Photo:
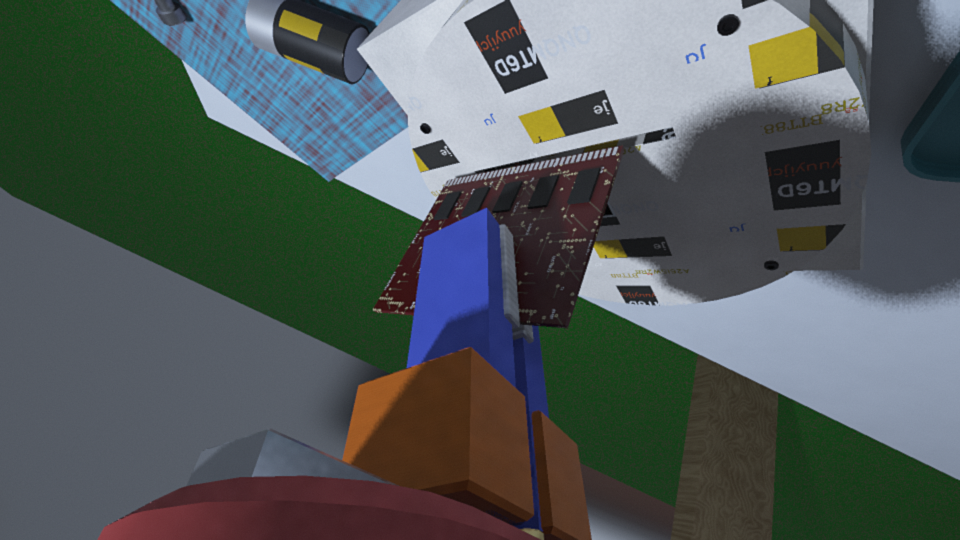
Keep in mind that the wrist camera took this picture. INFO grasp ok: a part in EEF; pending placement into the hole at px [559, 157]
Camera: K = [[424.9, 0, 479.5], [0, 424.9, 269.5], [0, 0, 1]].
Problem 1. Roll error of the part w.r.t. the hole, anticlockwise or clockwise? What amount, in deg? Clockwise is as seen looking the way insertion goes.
clockwise, 1.0°
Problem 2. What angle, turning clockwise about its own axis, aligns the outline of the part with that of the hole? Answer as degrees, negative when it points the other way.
-1.0
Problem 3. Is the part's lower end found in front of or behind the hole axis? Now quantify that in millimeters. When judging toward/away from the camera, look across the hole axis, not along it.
behind, 7 mm
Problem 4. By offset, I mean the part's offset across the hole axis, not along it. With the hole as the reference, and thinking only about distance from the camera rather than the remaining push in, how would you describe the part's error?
Further from the camera than the target
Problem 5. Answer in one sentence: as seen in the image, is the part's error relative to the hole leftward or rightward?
Its error is leftward.
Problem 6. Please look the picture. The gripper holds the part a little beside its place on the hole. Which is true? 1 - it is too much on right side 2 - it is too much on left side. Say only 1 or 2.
2
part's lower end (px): (522, 166)
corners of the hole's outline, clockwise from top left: (474, 171), (672, 127), (675, 137), (479, 178)
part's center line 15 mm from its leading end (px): (508, 196)
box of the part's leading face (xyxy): [450, 145, 619, 181]
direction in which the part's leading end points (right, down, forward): [0.37, -0.80, 0.47]
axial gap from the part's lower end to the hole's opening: 4 mm
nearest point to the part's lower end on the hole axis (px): (556, 164)
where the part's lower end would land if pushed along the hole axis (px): (526, 159)
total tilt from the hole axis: 0.0°
